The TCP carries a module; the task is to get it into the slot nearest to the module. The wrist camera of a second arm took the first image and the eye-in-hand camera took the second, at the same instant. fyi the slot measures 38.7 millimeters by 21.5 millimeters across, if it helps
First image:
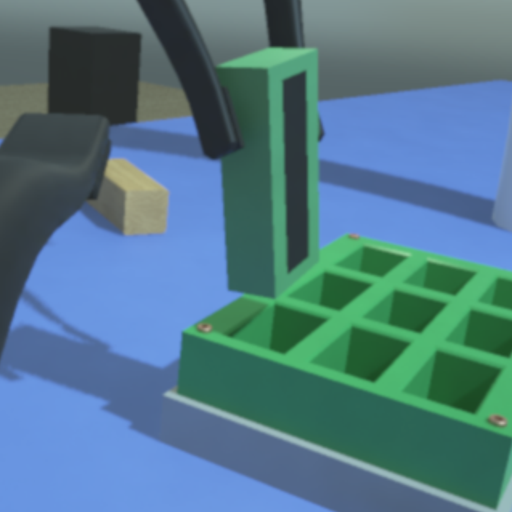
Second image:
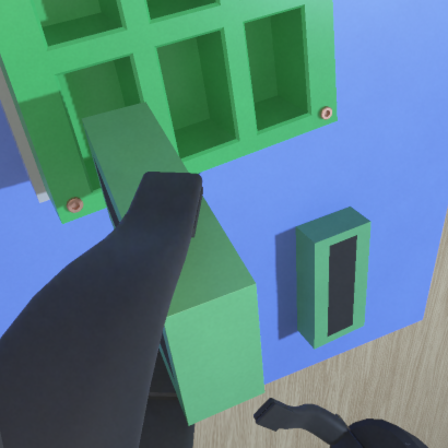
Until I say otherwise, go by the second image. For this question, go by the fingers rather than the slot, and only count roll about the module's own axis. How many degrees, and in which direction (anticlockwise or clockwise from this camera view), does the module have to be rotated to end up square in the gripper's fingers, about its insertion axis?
10°, clockwise

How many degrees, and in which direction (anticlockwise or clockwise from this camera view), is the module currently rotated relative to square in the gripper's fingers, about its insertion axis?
10°, anticlockwise

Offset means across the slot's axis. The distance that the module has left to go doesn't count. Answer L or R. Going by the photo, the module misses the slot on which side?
L

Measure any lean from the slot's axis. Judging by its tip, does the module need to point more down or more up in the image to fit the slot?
down

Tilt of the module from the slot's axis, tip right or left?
right

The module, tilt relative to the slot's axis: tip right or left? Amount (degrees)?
5 degrees right

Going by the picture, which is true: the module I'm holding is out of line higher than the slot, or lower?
lower

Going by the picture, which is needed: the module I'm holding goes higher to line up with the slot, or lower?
higher

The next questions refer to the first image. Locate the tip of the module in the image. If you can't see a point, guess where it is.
(275, 275)

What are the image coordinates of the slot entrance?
(278, 325)

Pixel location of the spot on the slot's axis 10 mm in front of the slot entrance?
(282, 298)

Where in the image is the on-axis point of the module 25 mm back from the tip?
(272, 204)

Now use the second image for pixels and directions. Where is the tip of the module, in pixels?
(126, 162)

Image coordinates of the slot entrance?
(111, 126)

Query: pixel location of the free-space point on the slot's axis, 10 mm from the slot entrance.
(121, 138)

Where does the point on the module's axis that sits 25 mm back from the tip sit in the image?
(151, 214)

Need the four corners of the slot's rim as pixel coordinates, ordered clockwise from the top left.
(57, 76), (130, 56), (157, 169), (93, 191)

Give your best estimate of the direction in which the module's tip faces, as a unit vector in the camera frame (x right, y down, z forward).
[-0.40, -0.55, 0.73]

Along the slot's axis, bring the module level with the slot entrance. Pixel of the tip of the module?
(107, 138)

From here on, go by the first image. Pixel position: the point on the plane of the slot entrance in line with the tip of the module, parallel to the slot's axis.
(268, 326)
